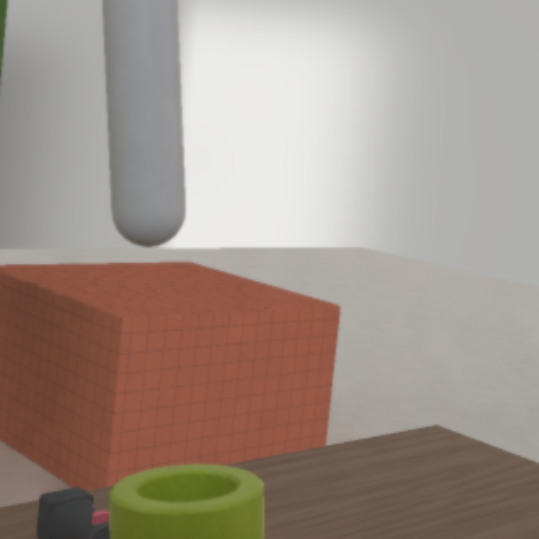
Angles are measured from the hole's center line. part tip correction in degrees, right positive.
-2
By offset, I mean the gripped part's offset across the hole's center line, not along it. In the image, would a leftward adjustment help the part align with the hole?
No
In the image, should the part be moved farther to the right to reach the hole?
Yes
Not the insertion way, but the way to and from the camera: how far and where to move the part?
1.6 mm farther from the camera
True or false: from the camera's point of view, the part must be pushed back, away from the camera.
True
